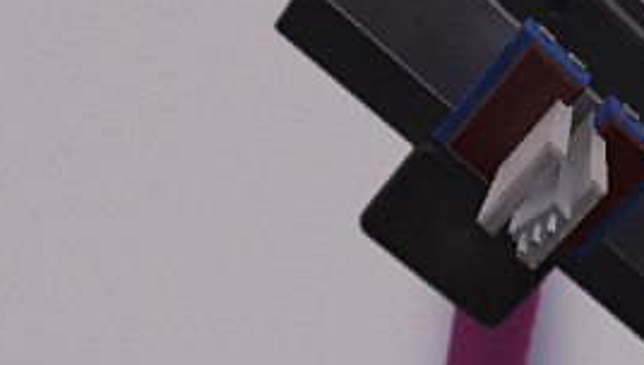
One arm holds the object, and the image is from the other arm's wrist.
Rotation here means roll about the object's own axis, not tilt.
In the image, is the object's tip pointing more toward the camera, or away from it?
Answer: Toward

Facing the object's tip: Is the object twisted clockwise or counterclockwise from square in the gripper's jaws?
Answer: Clockwise

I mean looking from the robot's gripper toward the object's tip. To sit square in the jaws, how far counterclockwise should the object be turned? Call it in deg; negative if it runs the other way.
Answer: -13
